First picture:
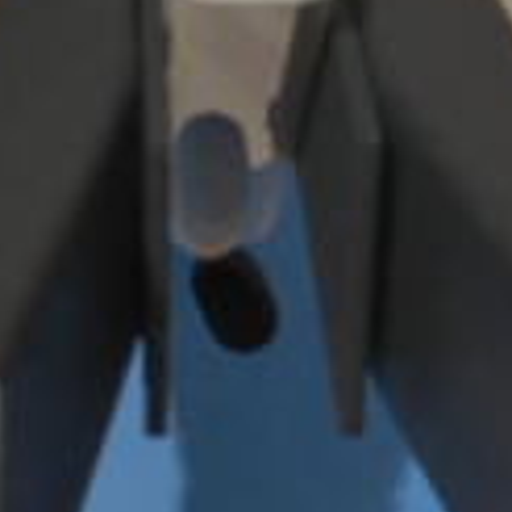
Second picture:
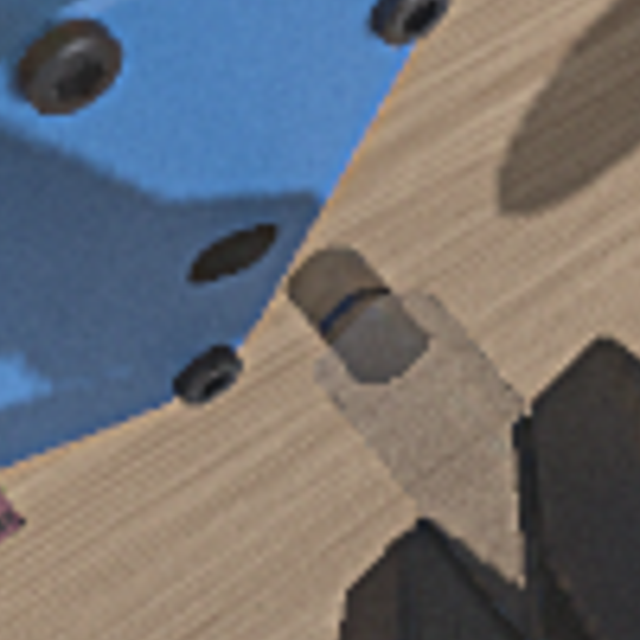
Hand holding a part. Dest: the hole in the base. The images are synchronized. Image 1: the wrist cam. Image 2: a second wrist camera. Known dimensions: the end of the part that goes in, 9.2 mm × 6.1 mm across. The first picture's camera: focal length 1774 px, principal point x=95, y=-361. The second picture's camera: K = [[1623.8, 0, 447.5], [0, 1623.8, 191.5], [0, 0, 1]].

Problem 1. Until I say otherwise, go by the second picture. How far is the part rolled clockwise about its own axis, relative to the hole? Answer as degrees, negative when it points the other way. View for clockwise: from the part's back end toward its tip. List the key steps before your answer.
Across its tip, its midline runs from x=299, y=293 to x=341, y=247
Matched to the hole, that would run from x=307, y=291 to x=333, y=248
So it's rolled about 23° clockwise
=> +23

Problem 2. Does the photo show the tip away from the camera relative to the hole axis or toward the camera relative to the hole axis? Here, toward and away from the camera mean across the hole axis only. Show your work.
The second picture: tip at x=320, y=270, hole at x=233, y=254
The first picture: tip at x=206, y=206, hole at x=234, y=297
Let g be the gap along the axis, d the offset away from the second picture's camera, and s the offset to the right in the second picture
s ≈ 4.9 mm
In the second picture it looks 5.8 mm out along the axis: 0.91 g + 0.42 d - 0.01 s = 5.8
In the first picture it looks 6.7 mm out along the axis: 0.25 g + 0.96 d + 0.11 s = 6.7
Solving: g = 3.9 mm, d = 5.4 mm
=> away

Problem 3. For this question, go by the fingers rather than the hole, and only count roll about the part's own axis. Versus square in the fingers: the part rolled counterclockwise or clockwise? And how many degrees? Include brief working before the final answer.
Across its tip, its midline runs from x=299, y=293 to x=341, y=247
Square in the fingers, that would run from x=299, y=293 to x=341, y=247
So it's rolled about 0°
=> 0°
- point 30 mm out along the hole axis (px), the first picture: x=259, y=192
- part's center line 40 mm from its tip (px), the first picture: x=234, y=21
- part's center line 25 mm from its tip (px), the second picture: x=501, y=488
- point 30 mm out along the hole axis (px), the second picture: x=450, y=526
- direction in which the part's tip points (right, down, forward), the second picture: [-0.62, -0.70, 0.35]
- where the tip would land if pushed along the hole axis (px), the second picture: x=294, y=238
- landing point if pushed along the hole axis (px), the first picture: x=204, y=219

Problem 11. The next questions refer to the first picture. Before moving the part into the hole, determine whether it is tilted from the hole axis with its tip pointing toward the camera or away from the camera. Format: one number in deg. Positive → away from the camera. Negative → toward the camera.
-1

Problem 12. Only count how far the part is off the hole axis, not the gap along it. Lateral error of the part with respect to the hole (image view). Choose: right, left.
Left

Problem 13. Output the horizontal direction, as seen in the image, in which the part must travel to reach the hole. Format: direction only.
right
